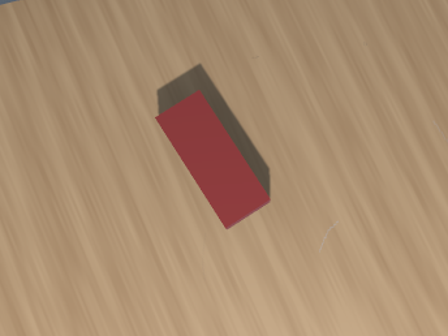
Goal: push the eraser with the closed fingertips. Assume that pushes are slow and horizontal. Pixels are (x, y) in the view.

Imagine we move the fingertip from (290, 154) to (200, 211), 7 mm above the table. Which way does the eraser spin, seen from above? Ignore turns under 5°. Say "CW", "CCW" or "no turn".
CW
